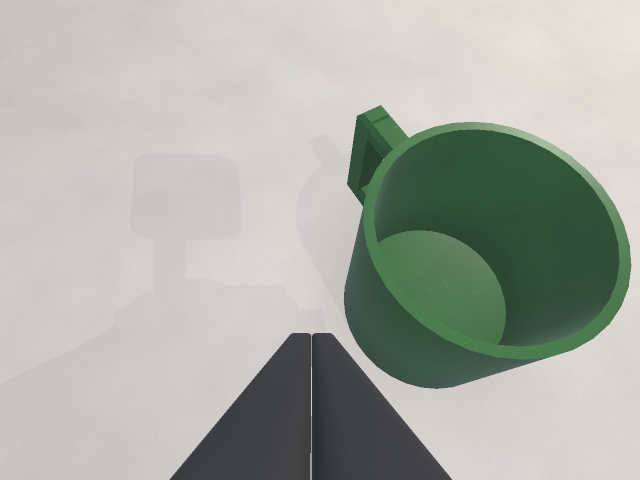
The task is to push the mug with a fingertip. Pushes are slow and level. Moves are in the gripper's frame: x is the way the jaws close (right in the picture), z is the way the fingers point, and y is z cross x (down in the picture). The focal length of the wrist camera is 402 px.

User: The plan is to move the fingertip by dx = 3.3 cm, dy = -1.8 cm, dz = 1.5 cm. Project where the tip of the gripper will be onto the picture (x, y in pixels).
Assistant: (408, 273)

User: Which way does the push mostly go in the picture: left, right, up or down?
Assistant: right

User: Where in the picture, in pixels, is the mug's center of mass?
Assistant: (438, 266)

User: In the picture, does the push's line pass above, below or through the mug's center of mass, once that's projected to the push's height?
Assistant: Through it

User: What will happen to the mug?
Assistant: It slides along with almost no turn.

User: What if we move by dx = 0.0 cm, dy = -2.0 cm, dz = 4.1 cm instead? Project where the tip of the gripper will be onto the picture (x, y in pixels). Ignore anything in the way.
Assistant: (312, 247)

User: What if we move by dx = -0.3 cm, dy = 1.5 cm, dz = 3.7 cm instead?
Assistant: (304, 329)

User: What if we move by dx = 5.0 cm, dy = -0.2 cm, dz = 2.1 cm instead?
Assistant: (445, 307)

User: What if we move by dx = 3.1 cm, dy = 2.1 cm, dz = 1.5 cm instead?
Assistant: (394, 372)

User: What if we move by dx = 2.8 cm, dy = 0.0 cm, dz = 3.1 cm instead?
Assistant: (383, 301)

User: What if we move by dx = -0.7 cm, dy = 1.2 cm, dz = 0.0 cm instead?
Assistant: (289, 374)

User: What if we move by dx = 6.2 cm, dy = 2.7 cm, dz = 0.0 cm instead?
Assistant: (491, 413)
